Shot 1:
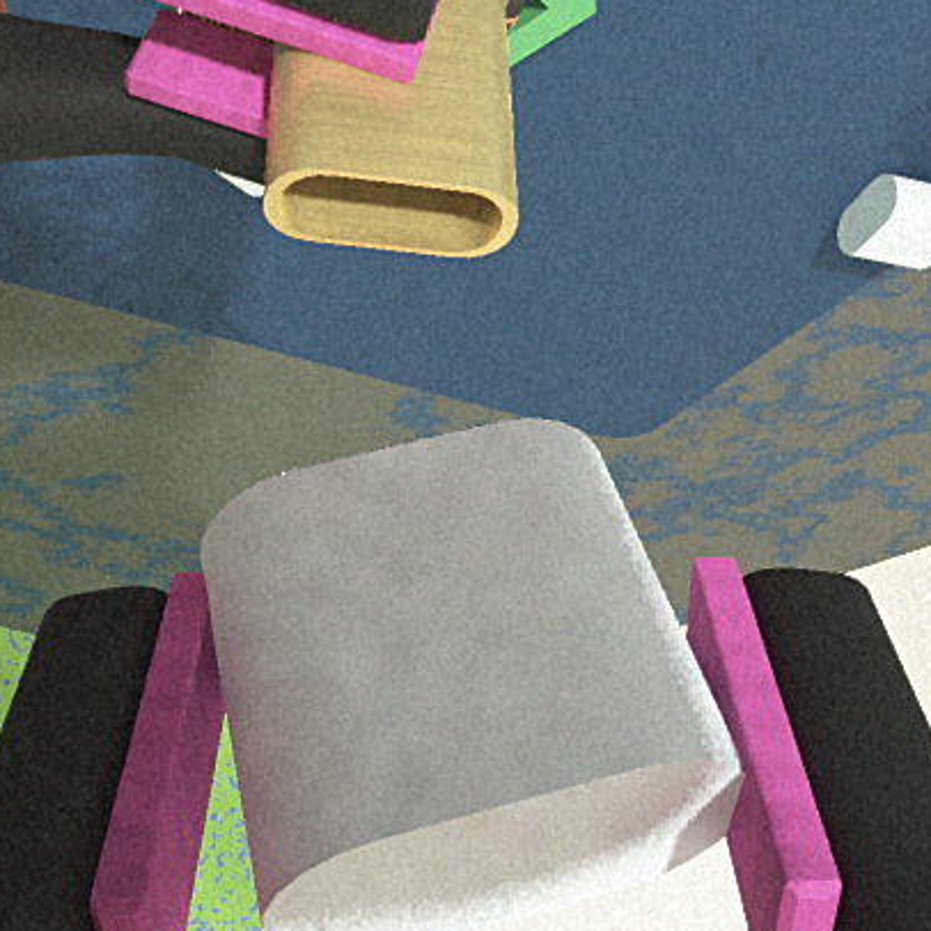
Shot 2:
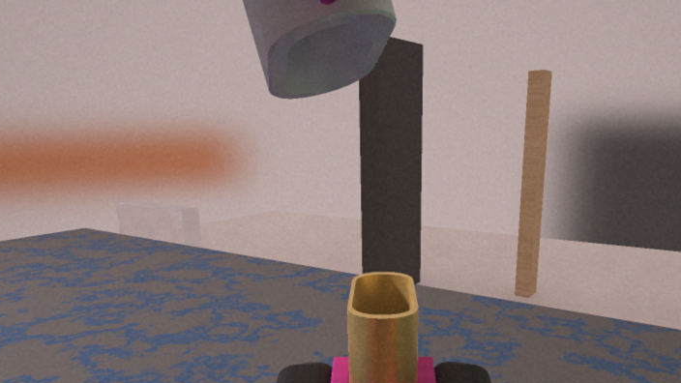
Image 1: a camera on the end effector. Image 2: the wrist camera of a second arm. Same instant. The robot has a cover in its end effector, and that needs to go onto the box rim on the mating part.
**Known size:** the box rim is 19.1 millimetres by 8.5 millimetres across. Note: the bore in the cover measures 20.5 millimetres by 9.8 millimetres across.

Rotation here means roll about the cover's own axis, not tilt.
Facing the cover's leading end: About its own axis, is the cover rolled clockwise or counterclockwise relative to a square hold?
clockwise
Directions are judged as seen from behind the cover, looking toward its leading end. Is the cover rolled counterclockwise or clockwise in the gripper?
counterclockwise
